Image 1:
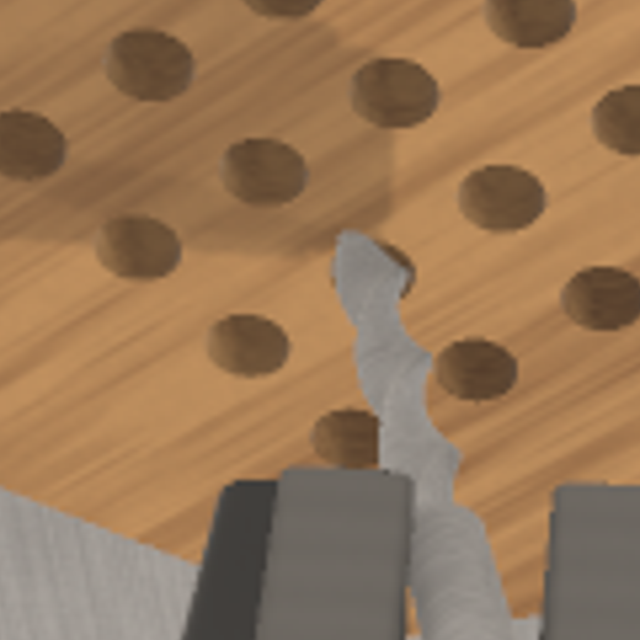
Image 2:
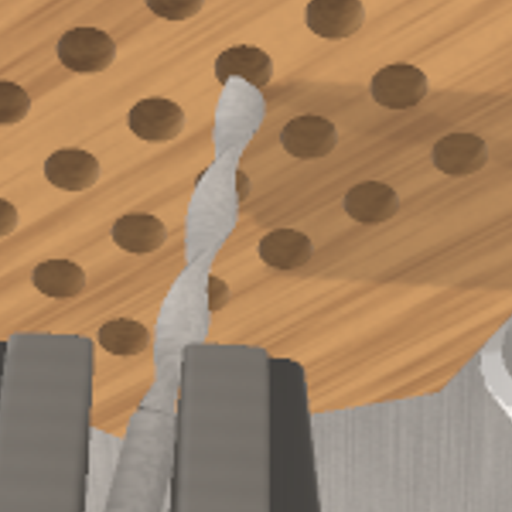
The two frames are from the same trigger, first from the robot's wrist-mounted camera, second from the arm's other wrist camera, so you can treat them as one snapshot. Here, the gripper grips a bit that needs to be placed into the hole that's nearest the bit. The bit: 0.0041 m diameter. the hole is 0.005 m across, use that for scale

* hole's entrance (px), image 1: (372, 273)
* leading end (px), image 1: (365, 255)
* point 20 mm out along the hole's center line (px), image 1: (339, 539)
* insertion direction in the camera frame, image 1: [0.00, -0.56, 0.83]
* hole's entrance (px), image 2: (243, 68)
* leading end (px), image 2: (246, 89)
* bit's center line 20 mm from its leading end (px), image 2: (190, 295)
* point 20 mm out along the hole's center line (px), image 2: (242, 232)
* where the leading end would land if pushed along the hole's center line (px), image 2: (246, 85)
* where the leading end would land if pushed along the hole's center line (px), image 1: (366, 249)
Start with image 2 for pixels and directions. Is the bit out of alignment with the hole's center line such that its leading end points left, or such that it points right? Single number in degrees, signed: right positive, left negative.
12.1
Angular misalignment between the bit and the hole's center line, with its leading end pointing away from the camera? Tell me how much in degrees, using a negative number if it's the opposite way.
-16.3
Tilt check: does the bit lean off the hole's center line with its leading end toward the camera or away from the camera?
toward
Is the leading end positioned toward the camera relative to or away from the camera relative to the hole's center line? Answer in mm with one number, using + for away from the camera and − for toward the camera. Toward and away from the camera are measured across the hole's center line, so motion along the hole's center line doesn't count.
1.8
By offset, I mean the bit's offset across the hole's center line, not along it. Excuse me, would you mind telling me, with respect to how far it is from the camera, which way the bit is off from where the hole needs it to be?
Too far from the camera
